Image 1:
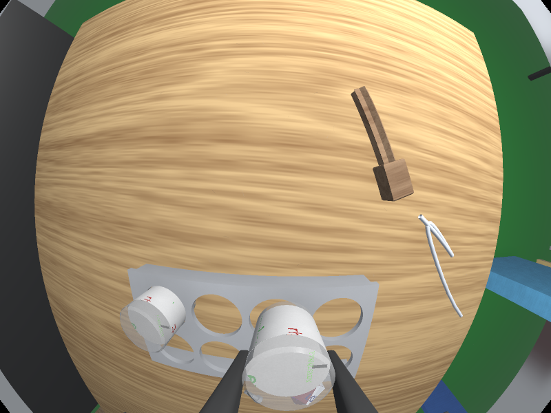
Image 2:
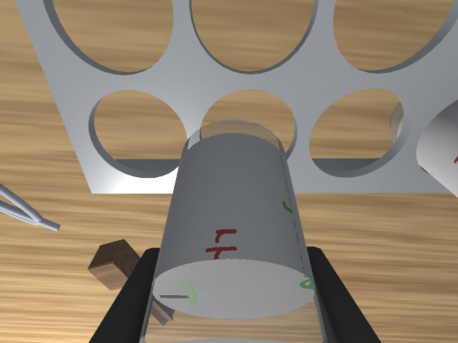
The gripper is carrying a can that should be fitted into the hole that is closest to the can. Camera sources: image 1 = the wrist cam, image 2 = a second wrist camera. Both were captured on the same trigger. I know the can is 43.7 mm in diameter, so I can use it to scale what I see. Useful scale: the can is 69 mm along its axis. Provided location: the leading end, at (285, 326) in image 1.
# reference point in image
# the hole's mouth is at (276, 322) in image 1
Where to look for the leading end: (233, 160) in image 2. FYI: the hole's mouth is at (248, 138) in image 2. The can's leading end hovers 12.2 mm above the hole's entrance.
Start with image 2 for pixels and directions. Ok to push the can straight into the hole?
Not yet. Tilt the can's rear end 11.0° toward the viewer, pivoting on its leading end. Move the can 7 mm to the right and 4 mm toward the viewer. Then slide it straight in.
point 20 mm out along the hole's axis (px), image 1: (275, 336)
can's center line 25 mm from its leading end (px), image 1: (286, 342)
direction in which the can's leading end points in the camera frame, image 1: [0.02, 0.13, 0.99]
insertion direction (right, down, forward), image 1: [0.03, -0.06, 1.00]
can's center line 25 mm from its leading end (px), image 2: (233, 206)
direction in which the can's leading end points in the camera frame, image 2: [0.01, -0.70, 0.71]
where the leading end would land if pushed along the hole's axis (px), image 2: (233, 146)
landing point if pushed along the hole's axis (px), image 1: (285, 318)

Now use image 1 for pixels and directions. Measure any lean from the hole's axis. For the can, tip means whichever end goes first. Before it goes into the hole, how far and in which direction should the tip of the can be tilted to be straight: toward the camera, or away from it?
11.0° toward the camera

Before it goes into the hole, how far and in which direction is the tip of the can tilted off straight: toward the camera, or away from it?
11.0° away from the camera
